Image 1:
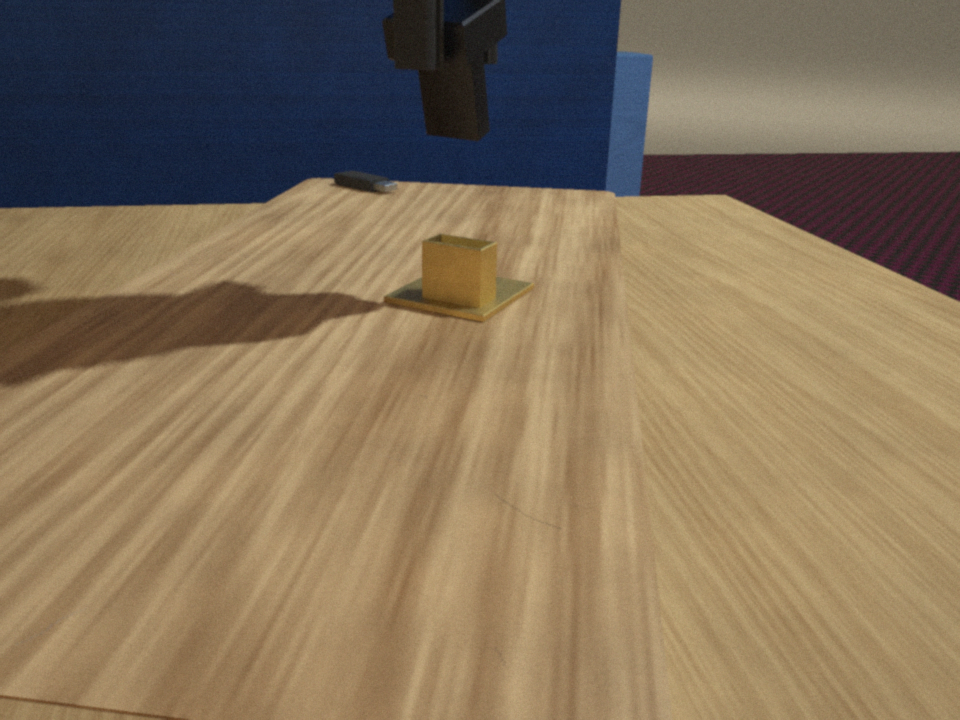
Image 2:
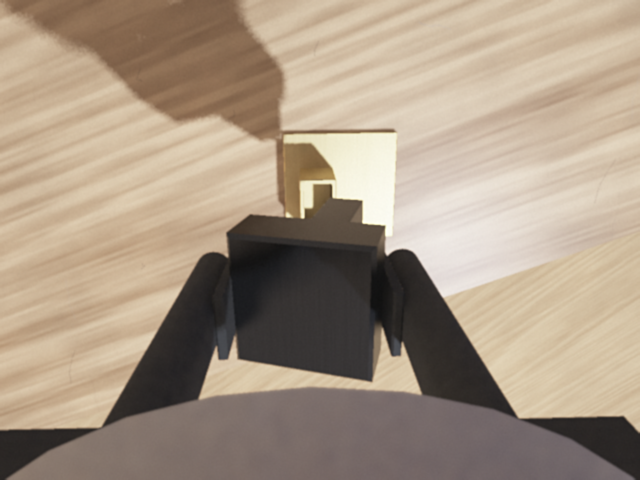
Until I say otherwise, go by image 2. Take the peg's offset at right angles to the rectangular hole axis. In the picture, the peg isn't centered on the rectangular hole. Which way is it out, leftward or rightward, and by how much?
Rightward, 8.6 mm

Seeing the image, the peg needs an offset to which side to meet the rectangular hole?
The left

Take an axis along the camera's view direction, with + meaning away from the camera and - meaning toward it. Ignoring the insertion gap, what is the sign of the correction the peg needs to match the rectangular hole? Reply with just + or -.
+

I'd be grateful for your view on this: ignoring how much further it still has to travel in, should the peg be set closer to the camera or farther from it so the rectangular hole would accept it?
farther

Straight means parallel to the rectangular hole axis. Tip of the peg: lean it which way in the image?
Left

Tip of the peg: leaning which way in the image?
Right
